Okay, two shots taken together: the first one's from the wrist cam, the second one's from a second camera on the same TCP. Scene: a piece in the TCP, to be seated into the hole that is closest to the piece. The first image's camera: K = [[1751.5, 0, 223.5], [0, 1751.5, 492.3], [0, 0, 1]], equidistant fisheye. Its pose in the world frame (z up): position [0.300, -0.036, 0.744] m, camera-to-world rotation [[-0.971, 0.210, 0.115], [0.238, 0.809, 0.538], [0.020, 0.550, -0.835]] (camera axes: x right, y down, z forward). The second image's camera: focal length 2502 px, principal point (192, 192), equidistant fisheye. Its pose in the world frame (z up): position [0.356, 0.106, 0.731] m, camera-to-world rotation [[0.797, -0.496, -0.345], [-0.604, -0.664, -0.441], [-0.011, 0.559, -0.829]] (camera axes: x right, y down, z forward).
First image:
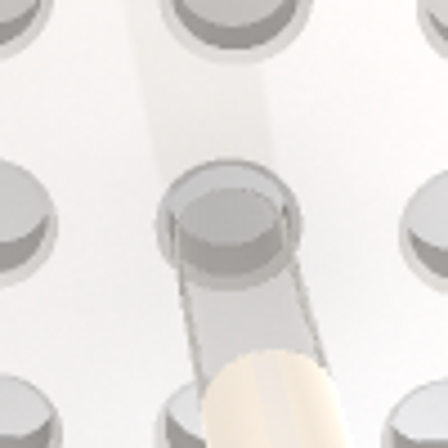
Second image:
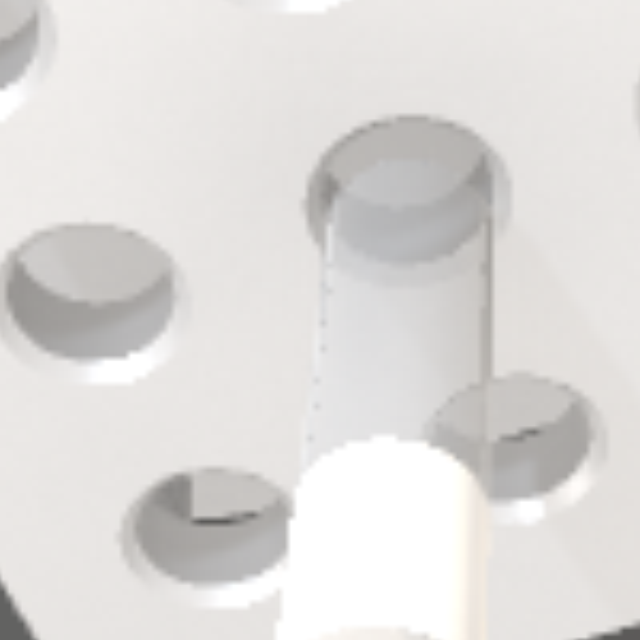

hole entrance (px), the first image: (228, 226)
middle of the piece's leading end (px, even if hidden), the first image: (229, 234)
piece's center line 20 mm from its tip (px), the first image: (256, 352)
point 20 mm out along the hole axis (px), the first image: (234, 331)
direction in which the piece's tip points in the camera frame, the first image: [-0.11, -0.59, 0.80]
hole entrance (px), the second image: (409, 203)
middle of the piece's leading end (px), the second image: (411, 221)
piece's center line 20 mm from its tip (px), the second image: (397, 421)
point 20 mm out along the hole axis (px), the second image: (430, 403)
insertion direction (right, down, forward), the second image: [0.01, -0.56, 0.83]
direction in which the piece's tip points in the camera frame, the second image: [0.11, -0.55, 0.83]
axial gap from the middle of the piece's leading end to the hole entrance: 1.9 mm
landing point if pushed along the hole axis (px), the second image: (409, 204)
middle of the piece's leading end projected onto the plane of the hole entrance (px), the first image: (228, 226)
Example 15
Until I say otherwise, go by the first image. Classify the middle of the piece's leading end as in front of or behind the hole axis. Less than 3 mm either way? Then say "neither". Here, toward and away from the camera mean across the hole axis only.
neither
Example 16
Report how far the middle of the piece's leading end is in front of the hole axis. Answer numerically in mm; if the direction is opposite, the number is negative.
0.1
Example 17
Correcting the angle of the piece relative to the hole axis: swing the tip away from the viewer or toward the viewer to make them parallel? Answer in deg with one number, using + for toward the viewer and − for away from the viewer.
-3
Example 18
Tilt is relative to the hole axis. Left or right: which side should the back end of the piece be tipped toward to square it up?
Left
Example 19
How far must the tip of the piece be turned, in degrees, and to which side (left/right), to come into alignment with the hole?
5 degrees, right
